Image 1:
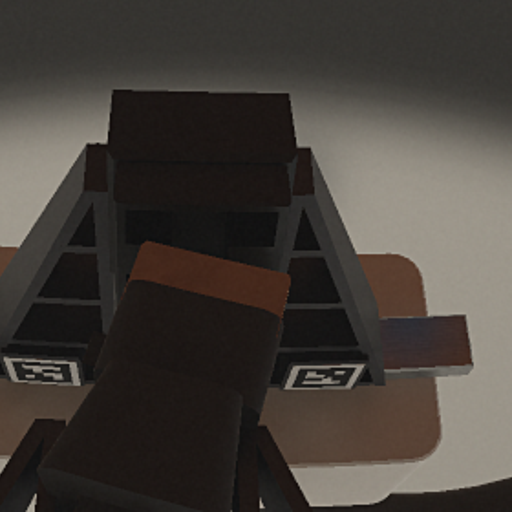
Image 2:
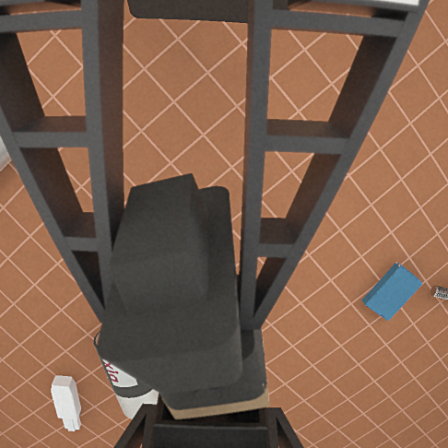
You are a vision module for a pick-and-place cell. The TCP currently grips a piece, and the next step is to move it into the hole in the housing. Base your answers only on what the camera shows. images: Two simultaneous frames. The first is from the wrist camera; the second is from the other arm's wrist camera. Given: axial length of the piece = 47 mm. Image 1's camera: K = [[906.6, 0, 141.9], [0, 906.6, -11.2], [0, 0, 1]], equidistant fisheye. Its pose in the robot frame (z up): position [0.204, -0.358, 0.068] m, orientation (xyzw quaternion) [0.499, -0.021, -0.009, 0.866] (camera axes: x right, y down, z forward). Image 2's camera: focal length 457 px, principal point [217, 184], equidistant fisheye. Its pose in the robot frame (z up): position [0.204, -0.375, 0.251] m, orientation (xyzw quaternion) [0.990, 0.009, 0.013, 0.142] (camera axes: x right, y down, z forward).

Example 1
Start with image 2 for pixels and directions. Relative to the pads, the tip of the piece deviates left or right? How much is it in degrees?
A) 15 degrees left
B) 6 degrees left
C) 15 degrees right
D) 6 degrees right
C
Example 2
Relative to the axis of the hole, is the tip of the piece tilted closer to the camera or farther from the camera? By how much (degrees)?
Farther, 12 degrees
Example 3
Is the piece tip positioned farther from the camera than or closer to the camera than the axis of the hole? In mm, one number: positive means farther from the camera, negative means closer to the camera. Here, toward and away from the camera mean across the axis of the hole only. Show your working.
Image 2: tip at [222, 377], hole at [211, 389]
Image 1: tip at [214, 290], hole at [198, 261]
Let g be the gap along the axis, d the offset away from image 2's camera, and s the offset to the right in image 2
s ≈ 2.3 mm
In image 2 it looks 2.9 mm out along the axis: 0.72 g + 0.7 d - 0.01 s = 2.9
In image 1 it looks 4.3 mm out along the axis: 0.76 g - 0.65 d + 0.04 s = 4.3
Solving: g = 4.8 mm, d = -0.8 mm
So: -0.8
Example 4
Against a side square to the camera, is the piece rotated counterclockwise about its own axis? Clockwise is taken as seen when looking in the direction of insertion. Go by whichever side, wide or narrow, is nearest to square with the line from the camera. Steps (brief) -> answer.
Across its tip, its midline runs from [180, 383] to [264, 370]
Square to the camera, that would run from [182, 393] to [261, 360]
So it's rolled about 18° clockwise
So: No
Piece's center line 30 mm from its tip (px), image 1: [154, 481]
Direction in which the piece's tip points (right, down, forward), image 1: [0.30, -0.67, 0.68]
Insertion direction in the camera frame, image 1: [0.04, -0.53, 0.85]
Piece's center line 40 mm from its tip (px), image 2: [167, 246]
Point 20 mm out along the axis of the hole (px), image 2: [213, 322]
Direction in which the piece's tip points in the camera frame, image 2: [0.25, 0.84, 0.49]
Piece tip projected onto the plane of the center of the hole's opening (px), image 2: [221, 392]
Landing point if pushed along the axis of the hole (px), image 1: [214, 265]
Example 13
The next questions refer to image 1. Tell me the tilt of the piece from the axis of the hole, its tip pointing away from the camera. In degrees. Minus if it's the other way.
-11
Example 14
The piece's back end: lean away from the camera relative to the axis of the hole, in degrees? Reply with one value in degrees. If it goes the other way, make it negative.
+11
